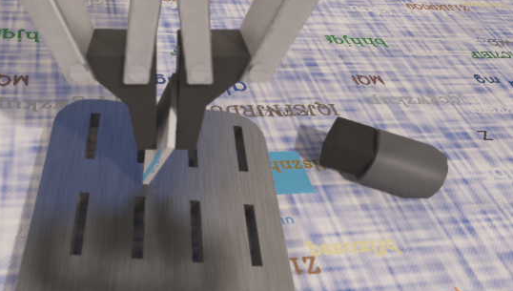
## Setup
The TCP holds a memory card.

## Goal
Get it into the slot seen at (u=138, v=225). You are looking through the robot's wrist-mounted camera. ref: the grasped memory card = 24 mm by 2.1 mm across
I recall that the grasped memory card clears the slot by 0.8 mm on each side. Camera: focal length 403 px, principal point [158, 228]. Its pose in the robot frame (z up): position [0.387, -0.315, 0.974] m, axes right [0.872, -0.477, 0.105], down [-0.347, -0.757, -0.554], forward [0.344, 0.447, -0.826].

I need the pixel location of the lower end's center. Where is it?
[148, 153]
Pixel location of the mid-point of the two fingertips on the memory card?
[165, 131]
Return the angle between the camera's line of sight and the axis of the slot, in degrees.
34°
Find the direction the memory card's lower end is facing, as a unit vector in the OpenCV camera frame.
[-0.26, 0.23, 0.94]
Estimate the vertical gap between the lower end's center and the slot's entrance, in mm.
7.5 mm
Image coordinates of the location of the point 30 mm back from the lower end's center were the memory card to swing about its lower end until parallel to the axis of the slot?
[156, 83]
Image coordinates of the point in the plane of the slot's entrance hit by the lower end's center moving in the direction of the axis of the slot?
[146, 167]
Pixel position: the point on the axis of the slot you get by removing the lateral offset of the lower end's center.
[140, 213]
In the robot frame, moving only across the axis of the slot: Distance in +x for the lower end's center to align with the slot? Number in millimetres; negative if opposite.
-14.7
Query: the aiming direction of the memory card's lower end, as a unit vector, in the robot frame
[0.02, 0.37, -0.93]
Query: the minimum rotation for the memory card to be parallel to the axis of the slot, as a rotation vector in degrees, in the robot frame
[-22, 1, 0]
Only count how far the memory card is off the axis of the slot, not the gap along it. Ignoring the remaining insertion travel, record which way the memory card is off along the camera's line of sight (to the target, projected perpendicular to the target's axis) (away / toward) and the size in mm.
Away, 27.0 mm
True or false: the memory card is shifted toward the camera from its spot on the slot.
False
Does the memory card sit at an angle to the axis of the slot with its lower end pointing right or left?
left
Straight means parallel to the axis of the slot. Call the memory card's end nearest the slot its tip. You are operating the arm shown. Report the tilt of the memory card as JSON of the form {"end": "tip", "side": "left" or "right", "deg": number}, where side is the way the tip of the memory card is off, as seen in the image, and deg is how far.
{"end": "tip", "side": "left", "deg": 11}
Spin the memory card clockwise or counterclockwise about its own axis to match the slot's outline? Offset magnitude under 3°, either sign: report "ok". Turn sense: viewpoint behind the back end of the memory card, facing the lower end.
ok
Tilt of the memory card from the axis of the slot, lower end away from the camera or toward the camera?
away
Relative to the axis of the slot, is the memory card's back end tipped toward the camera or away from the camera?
toward
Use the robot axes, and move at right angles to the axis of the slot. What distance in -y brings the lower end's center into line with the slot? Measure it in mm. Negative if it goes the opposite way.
22.6
